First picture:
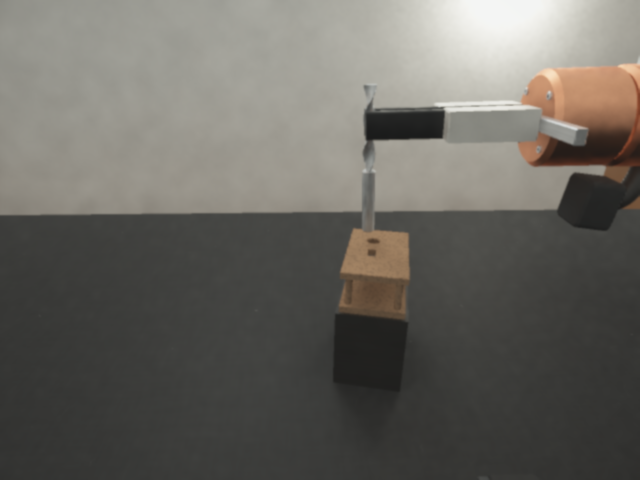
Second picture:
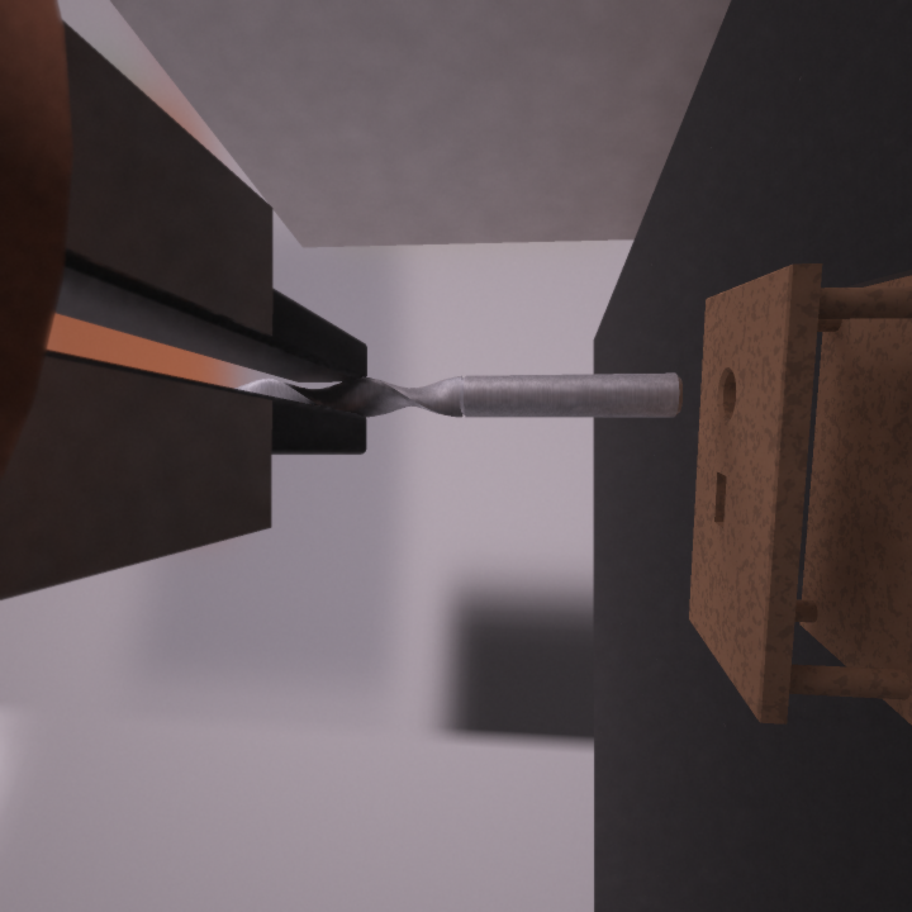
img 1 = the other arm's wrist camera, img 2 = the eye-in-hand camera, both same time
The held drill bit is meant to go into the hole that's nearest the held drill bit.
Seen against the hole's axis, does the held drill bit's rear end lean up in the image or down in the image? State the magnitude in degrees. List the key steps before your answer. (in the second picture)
Leading end at (679, 395)
50 mm back along its center line: (446, 396)
If it were straight, that would be at (444, 394)
The difference has a component of 2.1 px down in the image
At about 4.52 px/mm, that's 2.1 / 4.52 = 0.5 mm
Its rear end leans asin(0.5 / 50) = 1° that way, so its leading end points up in the image
Answer: 1° down

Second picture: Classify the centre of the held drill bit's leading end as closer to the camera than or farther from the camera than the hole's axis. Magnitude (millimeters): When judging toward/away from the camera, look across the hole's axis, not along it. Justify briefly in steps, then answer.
The second picture: leading end at (679, 395), hole at (726, 395)
The first picture: leading end at (367, 230), hole at (373, 240)
Let g be the gap along the axis, d the offset away from the second picture's camera, and s the offset downward in the second picture
s ≈ 0.0 mm
In the second picture it looks 9.1 mm out along the axis: 0.95 g + 0.31 d = 9.1
In the first picture it looks -4.9 mm across the axis (right is positive): -1.0 d = -4.9
Solving: g = 8.0 mm, d = 4.9 mm
Answer: 4.9 mm farther
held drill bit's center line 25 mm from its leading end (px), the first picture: (368, 199)
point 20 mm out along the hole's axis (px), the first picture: (375, 216)
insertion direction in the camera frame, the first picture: [-0.01, 0.91, 0.41]
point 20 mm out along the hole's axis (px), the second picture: (625, 395)
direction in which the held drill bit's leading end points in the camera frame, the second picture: [0.99, 0.01, -0.15]
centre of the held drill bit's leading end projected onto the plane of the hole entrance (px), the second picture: (718, 395)
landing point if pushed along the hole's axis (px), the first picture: (367, 240)

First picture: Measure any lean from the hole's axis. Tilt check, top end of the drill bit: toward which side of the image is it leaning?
Left
